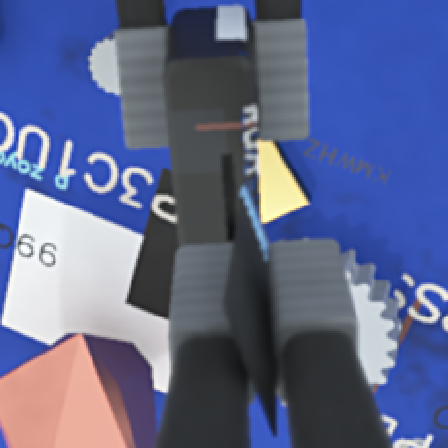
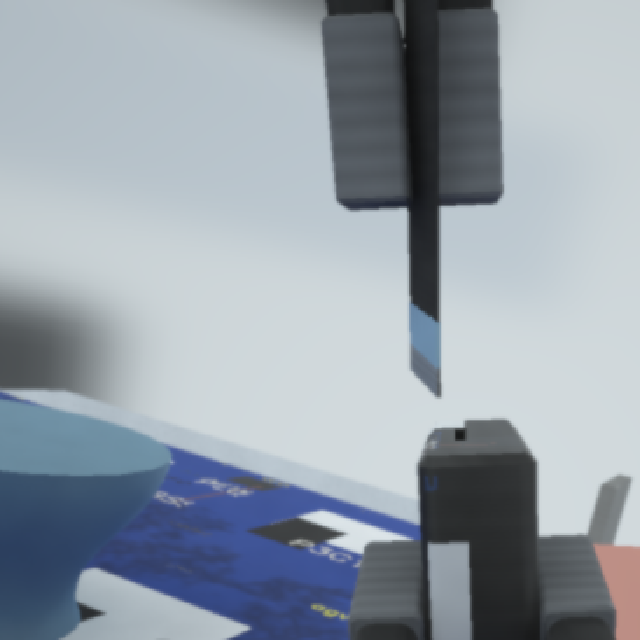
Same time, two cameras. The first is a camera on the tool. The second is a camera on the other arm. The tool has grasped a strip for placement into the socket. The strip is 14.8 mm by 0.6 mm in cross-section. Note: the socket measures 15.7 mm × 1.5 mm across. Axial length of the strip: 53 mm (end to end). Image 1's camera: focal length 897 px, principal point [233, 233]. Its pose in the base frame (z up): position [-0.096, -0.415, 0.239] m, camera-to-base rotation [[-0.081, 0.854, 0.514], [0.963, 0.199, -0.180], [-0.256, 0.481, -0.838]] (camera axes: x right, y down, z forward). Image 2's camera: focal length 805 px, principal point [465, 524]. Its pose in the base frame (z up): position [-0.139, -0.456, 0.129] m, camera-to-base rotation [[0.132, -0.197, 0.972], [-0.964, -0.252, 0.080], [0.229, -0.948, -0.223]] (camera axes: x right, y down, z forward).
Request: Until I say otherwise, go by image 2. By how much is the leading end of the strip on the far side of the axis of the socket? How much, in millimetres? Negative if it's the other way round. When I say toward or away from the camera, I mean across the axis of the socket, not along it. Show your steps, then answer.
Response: Image 2: leading end at [424, 383], socket at [459, 434]
Image 1: leading end at [260, 224], socket at [229, 199]
Let g be the gap along the axis, d the offset away from image 2's camera, and s the offset to the right in image 2
s ≈ -4.6 mm
In image 2 it looks 7.4 mm out along the axis: 0.99 g + 0.11 d = 7.4
In image 1 it looks 3.9 mm out along the axis: 0.46 g + 0.88 d + 0.07 s = 3.9
Solving: g = 7.4 mm, d = 0.9 mm
Final answer: +0.9

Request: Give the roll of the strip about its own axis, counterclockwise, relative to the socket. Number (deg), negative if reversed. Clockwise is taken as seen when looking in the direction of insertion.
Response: +17

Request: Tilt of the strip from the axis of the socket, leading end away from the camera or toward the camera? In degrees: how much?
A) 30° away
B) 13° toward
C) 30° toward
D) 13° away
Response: D

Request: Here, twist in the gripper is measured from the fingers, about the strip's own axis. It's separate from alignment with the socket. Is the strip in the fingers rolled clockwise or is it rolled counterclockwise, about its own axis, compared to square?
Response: Counterclockwise

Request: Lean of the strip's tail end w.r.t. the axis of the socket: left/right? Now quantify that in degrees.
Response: Right, 2°

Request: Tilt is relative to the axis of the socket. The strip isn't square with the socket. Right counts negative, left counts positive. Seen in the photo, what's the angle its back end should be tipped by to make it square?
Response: 2°

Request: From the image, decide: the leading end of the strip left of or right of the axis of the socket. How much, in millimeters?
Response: Left, 4.6 mm
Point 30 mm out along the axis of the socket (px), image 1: [230, 304]
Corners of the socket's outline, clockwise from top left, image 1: [222, 155], [231, 155], [237, 240], [228, 241]
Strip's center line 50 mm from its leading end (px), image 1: [251, 359]
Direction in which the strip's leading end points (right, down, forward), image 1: [0.05, -0.29, 0.96]
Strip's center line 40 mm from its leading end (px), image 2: [420, 56]
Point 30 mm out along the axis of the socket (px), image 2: [452, 210]
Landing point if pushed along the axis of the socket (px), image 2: [427, 434]
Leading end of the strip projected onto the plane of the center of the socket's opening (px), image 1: [258, 202]

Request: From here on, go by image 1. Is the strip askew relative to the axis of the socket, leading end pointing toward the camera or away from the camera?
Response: Away

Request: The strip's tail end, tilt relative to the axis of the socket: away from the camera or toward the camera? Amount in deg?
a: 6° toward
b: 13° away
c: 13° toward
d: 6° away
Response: c

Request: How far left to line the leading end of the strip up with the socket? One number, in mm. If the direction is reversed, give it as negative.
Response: +4.7

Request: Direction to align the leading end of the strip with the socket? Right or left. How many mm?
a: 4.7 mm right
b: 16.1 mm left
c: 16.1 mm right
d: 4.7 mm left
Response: d
